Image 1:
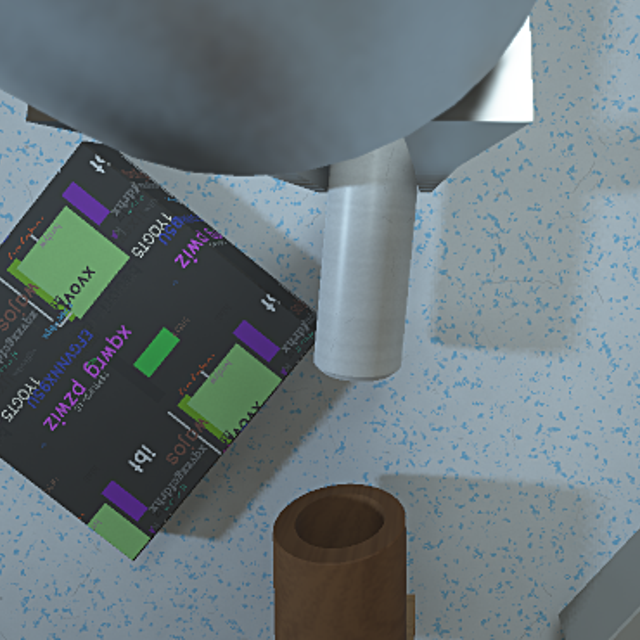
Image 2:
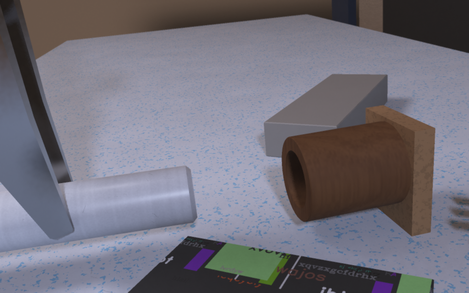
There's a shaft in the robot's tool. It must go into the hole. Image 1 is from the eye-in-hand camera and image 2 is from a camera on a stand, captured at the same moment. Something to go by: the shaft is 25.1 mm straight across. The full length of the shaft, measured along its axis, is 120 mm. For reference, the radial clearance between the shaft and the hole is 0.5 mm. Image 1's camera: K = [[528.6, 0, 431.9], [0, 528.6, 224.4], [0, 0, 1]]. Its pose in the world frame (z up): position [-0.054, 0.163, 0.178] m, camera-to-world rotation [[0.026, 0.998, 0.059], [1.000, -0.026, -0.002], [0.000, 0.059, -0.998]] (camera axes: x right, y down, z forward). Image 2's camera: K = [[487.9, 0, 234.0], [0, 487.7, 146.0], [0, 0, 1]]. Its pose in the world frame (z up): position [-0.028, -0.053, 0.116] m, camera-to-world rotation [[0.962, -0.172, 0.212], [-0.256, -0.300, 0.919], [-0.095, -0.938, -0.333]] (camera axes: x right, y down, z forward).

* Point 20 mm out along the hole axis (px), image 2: [252, 187]
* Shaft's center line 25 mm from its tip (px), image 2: [136, 201]
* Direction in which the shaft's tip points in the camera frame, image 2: [0.99, -0.14, 0.10]
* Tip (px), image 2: [194, 193]
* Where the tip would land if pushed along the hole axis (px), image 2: [291, 175]
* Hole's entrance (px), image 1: [340, 518]
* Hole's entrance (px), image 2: [295, 179]
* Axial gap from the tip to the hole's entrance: 44.9 mm
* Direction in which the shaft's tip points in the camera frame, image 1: [-0.09, 0.99, 0.05]
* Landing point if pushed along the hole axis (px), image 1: [358, 518]
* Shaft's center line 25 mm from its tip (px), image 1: [365, 282]
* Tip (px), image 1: [357, 368]
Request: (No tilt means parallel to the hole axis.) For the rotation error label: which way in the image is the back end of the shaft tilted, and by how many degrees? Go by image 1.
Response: Right, 5°
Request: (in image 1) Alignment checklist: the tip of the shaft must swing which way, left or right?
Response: right
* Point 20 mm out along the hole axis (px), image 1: [340, 452]
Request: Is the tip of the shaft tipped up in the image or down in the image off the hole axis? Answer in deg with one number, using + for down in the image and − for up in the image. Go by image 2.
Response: 2
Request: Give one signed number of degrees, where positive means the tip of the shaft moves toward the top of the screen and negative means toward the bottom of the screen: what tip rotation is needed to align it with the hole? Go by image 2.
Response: 2
